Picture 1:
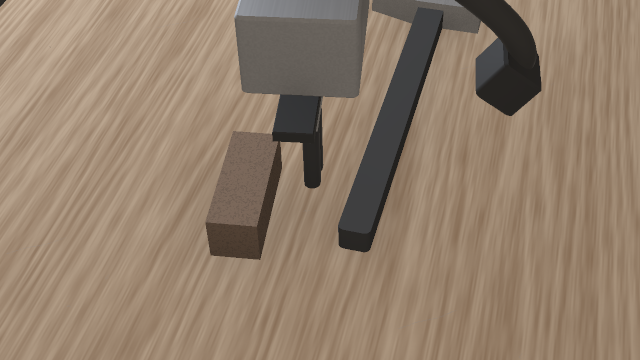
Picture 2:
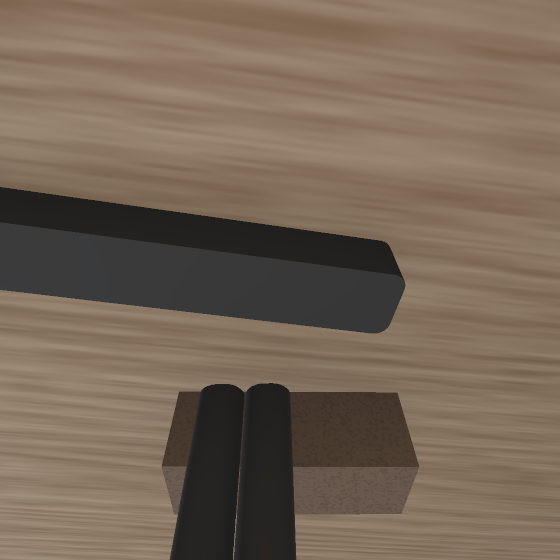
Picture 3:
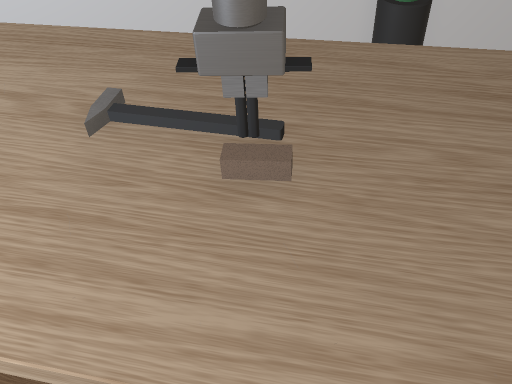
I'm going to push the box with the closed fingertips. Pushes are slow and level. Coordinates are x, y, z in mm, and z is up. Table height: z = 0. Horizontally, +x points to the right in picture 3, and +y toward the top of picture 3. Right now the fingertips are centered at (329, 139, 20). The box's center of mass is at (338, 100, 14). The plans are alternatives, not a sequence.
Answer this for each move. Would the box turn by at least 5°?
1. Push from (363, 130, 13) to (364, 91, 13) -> Yes
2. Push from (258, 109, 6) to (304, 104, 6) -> No
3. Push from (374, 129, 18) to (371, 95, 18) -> Yes
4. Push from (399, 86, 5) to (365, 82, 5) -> Yes
